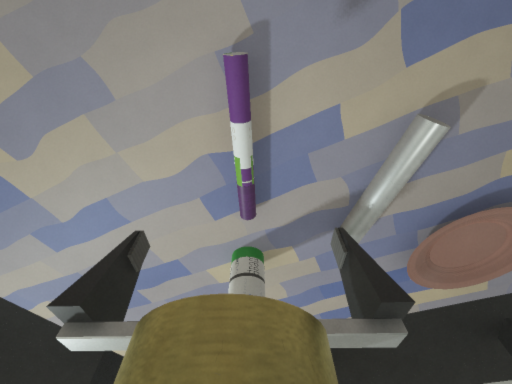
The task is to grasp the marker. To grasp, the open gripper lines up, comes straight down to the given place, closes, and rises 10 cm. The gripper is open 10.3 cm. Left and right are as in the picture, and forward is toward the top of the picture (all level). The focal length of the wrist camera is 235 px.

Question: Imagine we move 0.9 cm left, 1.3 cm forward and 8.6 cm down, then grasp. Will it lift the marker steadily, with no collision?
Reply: Yes
